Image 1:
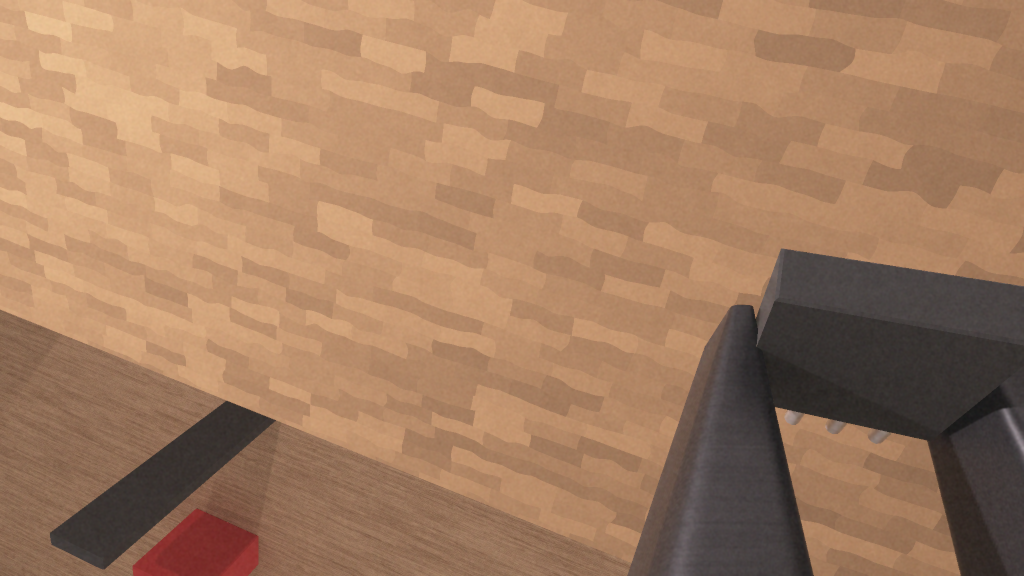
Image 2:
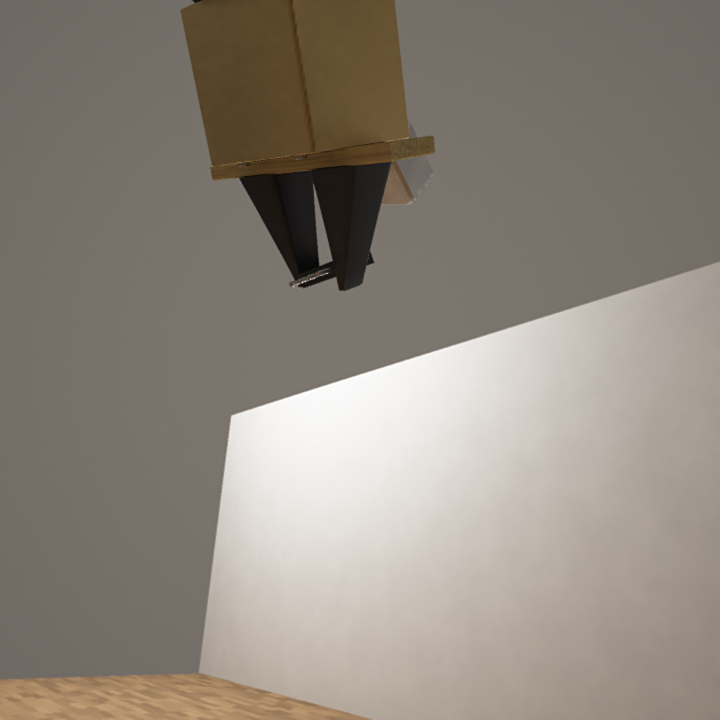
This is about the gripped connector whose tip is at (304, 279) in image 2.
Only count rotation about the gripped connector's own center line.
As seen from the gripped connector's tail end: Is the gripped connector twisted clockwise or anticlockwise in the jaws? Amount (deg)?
16.4 degrees clockwise

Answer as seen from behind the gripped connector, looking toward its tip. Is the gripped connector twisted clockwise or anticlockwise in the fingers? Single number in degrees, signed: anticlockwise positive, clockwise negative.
-16.4

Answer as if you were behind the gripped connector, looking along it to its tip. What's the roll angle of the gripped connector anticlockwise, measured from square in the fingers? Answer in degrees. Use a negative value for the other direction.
-16.4

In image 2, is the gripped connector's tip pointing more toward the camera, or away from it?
toward
